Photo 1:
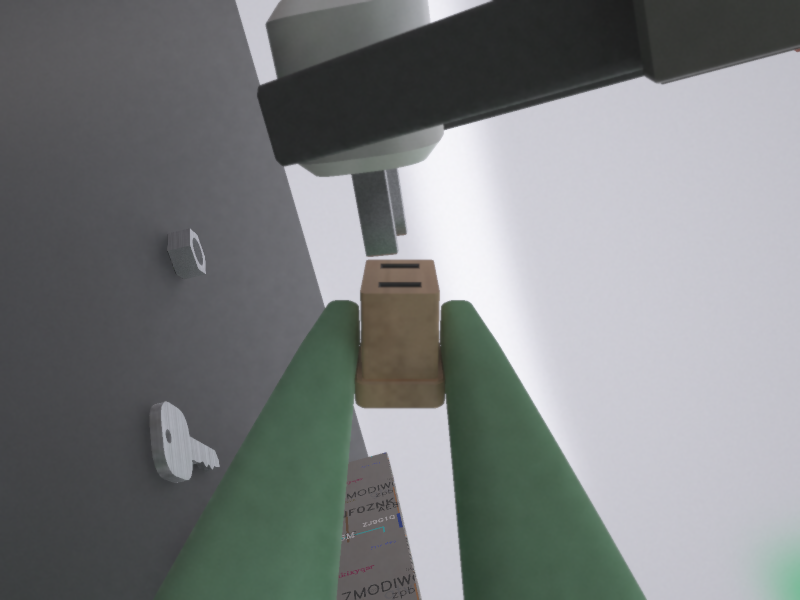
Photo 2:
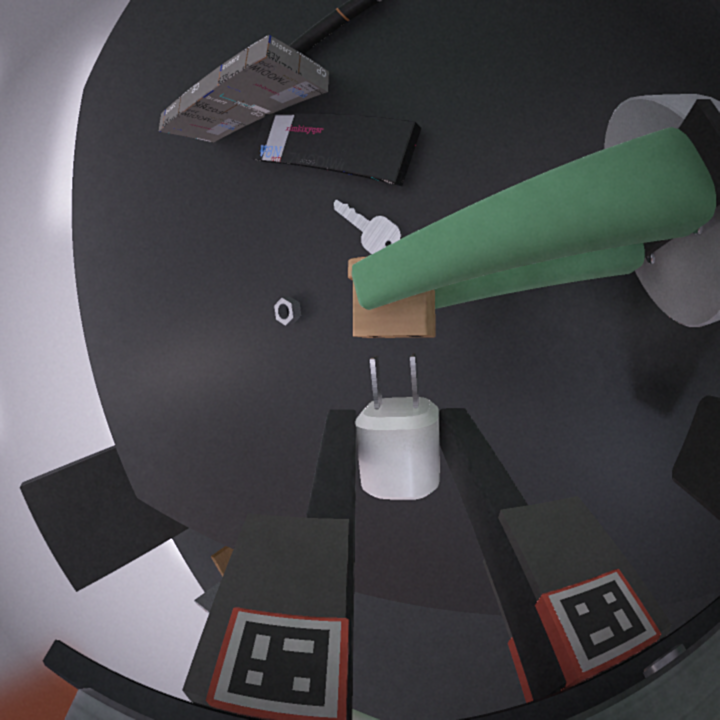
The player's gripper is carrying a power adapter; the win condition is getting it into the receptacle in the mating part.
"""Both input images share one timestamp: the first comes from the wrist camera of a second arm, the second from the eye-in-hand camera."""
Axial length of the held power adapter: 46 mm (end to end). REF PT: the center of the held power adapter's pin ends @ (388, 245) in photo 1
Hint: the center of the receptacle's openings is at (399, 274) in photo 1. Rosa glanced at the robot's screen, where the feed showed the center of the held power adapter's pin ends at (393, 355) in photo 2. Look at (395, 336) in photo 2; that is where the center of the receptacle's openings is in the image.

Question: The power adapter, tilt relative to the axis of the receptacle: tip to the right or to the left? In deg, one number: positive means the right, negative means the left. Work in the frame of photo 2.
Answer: -4.7
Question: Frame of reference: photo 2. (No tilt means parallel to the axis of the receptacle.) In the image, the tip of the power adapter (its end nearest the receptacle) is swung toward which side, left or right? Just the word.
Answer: left
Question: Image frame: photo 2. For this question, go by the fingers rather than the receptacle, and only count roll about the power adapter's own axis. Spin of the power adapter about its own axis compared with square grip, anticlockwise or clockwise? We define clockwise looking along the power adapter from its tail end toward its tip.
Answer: Anticlockwise
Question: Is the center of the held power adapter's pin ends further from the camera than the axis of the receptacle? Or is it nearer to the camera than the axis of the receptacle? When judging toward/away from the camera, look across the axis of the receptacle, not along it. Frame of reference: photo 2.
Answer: Further
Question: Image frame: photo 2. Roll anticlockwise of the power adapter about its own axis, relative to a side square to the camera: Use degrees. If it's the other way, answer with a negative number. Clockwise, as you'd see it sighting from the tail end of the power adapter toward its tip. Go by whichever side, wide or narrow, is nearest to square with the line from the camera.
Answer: 9.1
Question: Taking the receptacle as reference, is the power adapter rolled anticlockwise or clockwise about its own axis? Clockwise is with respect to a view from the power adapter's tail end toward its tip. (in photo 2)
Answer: Clockwise
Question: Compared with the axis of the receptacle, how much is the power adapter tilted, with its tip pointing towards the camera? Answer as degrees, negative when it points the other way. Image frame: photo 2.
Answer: 7.7
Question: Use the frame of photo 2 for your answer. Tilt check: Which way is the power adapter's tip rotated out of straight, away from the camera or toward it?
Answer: The tip is rotated 7.7° toward the camera.
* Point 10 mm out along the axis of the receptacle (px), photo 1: (399, 227)
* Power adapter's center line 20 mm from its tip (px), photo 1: (371, 146)
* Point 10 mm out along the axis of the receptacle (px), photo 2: (395, 368)
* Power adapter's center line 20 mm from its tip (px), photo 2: (398, 414)
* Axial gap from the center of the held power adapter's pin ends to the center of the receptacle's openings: 5.9 mm
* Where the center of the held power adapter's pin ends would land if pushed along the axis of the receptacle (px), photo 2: (393, 336)
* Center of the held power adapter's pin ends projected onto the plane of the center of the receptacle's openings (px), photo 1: (388, 272)
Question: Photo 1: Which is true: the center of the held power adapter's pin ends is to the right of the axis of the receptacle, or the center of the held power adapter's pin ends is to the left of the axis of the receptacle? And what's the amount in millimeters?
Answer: 2.4 mm left
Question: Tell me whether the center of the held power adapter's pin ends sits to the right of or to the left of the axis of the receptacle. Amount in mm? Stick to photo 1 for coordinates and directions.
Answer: 2.4 mm left
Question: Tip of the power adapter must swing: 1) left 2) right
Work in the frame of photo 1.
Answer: 1
